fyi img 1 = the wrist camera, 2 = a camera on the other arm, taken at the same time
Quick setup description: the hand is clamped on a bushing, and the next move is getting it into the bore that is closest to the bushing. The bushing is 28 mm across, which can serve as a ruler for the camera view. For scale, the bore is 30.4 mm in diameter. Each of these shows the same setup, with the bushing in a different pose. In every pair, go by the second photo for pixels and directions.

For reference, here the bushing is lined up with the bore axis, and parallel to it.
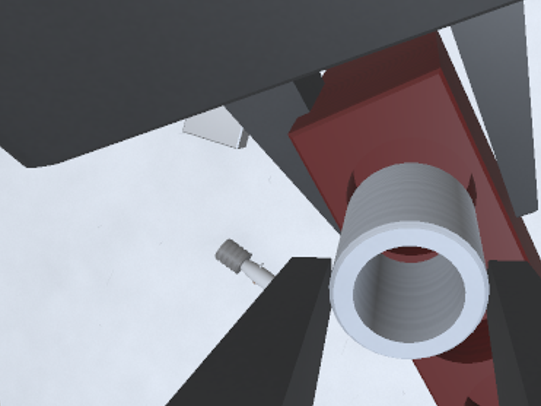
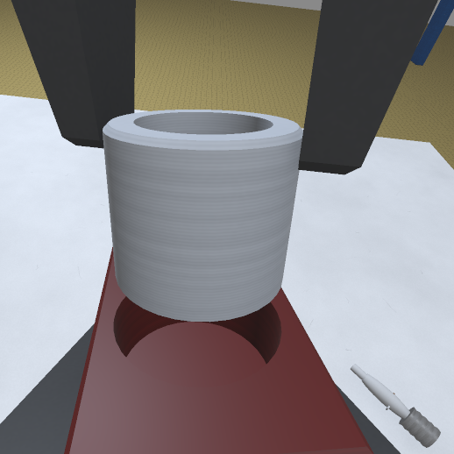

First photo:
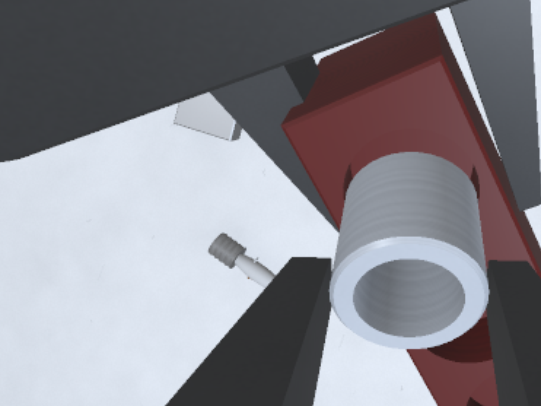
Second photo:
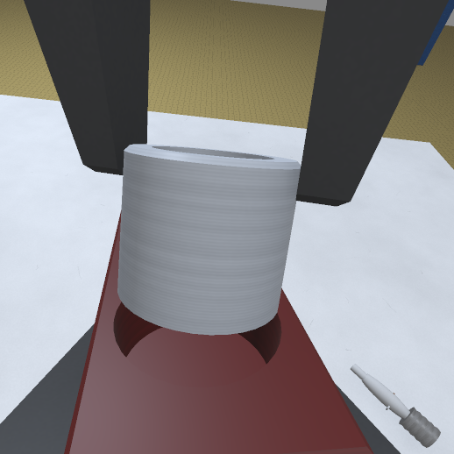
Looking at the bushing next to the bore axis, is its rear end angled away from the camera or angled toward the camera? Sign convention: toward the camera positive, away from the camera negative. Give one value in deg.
-11
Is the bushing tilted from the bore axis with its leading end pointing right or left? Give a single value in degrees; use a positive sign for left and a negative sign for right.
4
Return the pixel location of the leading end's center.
(197, 289)
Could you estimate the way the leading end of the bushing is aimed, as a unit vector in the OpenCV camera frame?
[-0.09, 0.97, 0.24]

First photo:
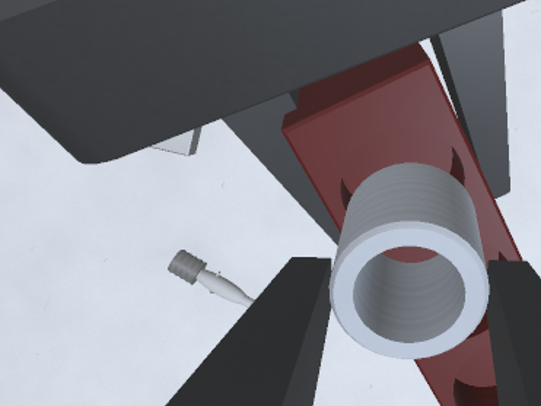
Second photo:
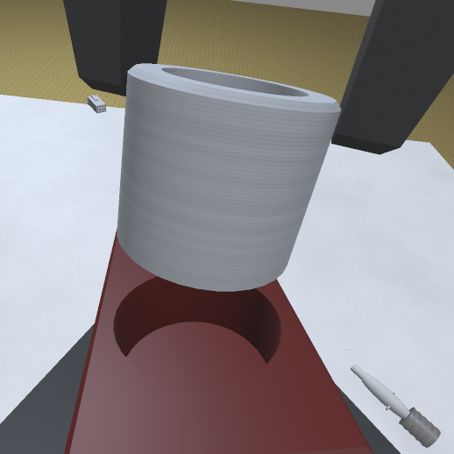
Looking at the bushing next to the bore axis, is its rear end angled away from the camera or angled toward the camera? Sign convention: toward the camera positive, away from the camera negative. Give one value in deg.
2
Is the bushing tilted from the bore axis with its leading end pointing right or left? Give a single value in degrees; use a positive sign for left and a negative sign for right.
8
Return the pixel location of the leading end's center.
(203, 235)
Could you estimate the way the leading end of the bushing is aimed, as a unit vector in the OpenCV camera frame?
[-0.15, 0.88, 0.45]

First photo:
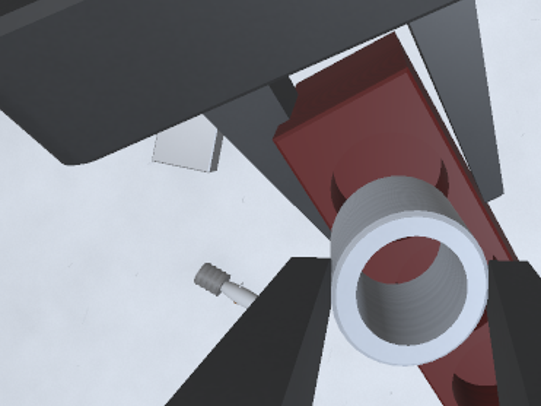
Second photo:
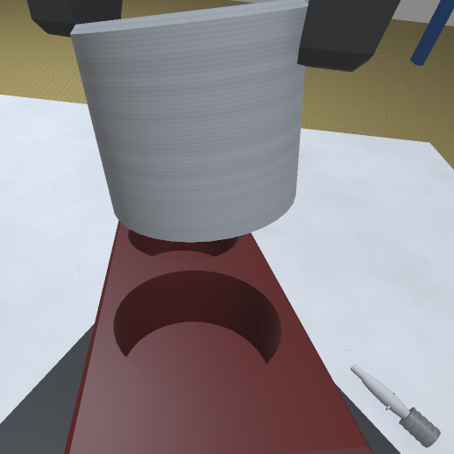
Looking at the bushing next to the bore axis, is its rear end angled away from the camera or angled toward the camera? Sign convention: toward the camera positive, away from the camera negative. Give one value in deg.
7
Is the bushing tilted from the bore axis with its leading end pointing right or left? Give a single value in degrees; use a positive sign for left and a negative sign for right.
-6
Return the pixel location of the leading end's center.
(202, 189)
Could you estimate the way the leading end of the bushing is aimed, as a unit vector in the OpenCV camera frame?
[0.10, 0.85, 0.52]

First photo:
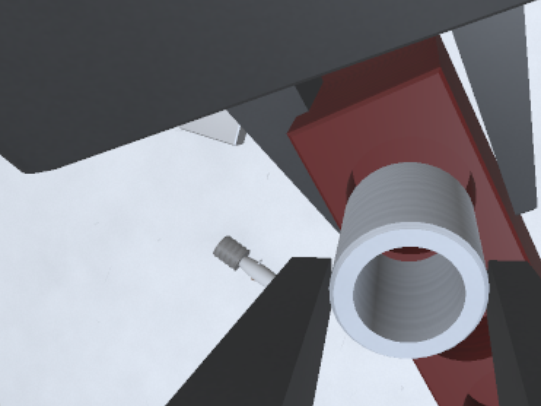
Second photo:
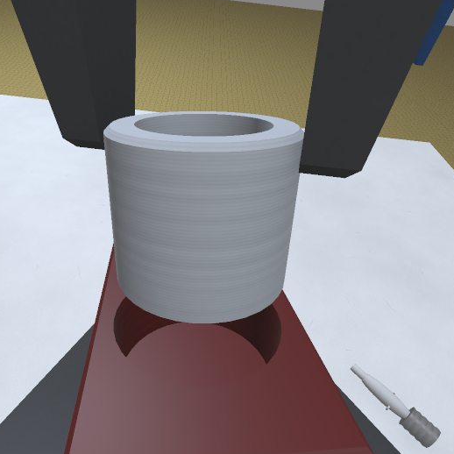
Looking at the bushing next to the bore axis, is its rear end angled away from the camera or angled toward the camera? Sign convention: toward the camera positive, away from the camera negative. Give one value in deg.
0
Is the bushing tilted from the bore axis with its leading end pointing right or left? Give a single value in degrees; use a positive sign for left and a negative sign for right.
0
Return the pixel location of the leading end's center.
(200, 266)
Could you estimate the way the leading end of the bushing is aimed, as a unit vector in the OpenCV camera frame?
[0.00, 0.91, 0.41]

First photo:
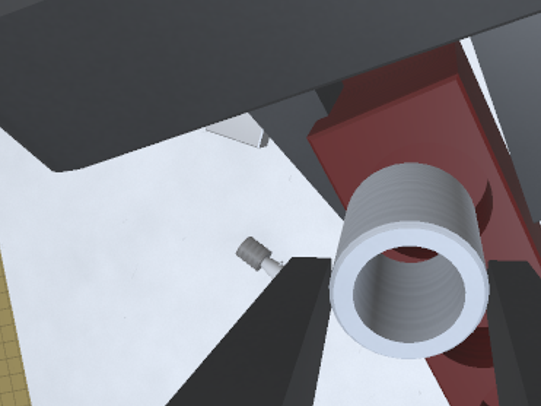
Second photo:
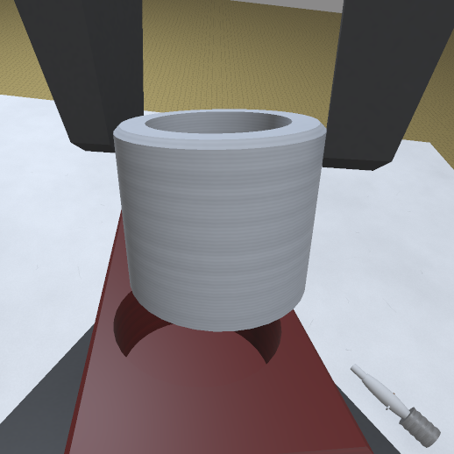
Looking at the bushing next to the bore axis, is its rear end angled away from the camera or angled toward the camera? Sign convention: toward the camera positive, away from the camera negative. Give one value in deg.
0
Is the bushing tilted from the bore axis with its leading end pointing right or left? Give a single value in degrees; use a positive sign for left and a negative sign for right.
-2
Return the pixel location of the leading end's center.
(215, 271)
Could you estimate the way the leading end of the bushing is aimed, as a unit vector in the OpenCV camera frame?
[0.03, 0.91, 0.40]
